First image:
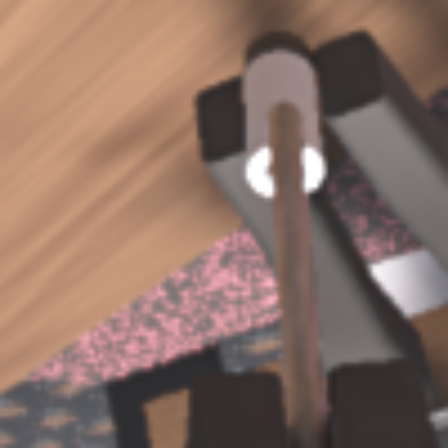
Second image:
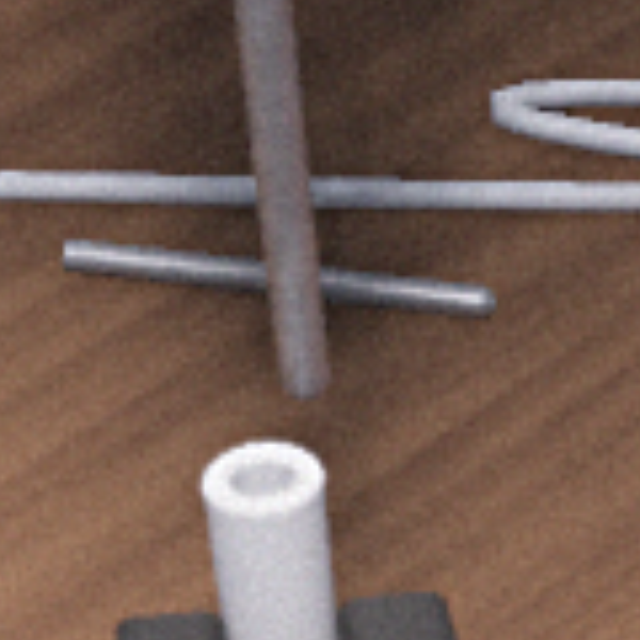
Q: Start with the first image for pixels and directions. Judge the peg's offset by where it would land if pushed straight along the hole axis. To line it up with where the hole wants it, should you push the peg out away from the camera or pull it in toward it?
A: Push out
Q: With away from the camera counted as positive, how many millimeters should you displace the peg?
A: 11.3 mm
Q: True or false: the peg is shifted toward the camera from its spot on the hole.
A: True
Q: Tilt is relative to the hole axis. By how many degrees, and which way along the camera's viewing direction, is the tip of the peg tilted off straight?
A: 5° toward the camera
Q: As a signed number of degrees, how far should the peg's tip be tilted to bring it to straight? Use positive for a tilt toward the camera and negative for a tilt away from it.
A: -5°
